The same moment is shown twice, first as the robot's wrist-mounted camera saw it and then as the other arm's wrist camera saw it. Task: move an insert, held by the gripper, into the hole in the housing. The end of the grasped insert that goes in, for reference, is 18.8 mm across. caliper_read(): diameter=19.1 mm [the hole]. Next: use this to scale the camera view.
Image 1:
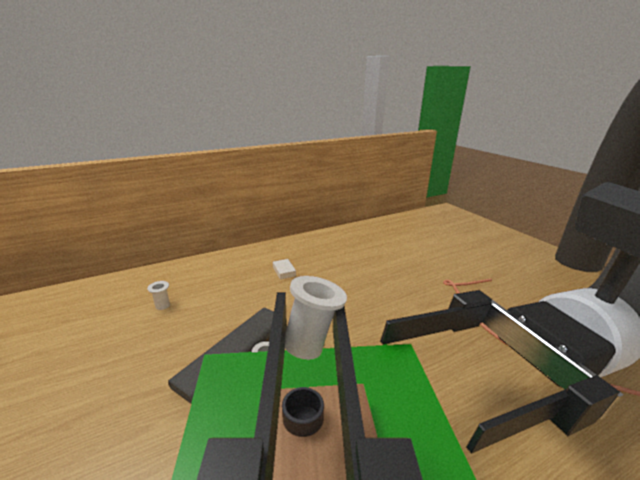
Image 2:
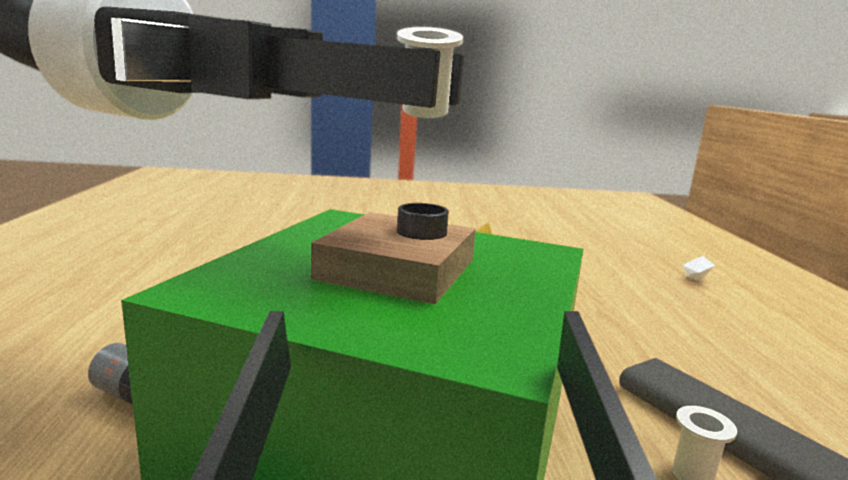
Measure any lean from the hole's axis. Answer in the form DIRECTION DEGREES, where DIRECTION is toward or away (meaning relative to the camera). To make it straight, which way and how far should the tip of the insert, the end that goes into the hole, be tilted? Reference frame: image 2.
toward 16
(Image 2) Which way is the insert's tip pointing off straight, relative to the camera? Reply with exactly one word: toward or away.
away
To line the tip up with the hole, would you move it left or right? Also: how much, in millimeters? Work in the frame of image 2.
Right, 1.8 mm
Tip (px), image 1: [302, 345]
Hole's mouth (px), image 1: [303, 403]
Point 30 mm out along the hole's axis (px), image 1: [302, 362]
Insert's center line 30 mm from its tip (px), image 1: [318, 290]
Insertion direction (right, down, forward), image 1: [0.00, 0.89, 0.46]
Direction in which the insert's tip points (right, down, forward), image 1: [-0.25, 0.91, 0.35]
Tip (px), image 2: [425, 109]
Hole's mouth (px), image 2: [423, 208]
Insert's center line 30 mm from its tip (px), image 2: [430, 35]
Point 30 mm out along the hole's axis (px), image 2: [427, 140]
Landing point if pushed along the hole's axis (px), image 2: [419, 208]
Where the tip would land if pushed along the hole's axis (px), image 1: [303, 406]
